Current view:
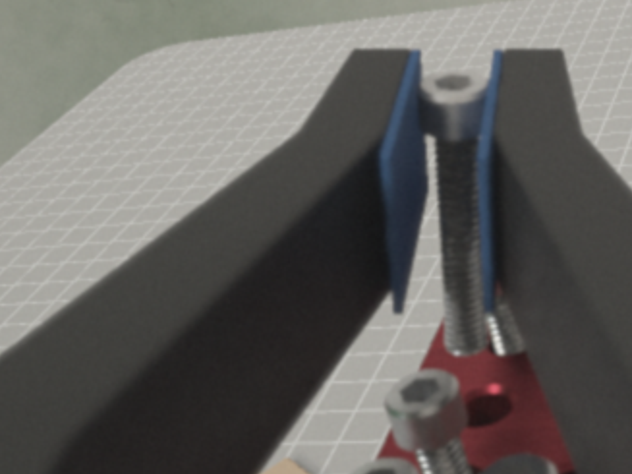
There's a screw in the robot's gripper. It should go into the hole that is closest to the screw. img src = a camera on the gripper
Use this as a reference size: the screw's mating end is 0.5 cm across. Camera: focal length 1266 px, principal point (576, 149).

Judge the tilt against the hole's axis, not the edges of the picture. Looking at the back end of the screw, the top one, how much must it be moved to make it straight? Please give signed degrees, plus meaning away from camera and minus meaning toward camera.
+3°
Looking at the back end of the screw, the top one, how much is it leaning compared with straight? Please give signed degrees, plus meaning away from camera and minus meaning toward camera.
-3°
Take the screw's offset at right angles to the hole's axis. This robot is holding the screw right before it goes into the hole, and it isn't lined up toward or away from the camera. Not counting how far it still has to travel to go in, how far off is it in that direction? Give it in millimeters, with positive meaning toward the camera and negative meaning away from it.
-2.6 mm
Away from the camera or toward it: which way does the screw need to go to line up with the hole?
toward
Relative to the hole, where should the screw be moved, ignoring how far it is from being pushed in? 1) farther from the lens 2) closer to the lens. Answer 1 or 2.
2
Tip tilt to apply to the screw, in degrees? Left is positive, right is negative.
-12°
